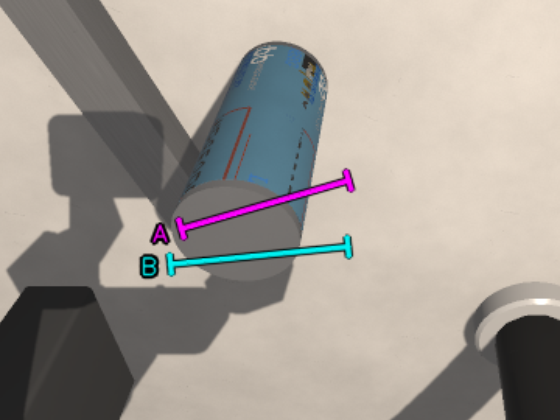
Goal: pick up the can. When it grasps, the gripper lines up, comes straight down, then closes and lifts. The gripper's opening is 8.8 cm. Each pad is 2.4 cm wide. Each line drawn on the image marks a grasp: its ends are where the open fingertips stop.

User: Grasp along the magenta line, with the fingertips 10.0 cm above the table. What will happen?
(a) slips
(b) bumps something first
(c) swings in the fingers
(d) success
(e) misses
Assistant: d
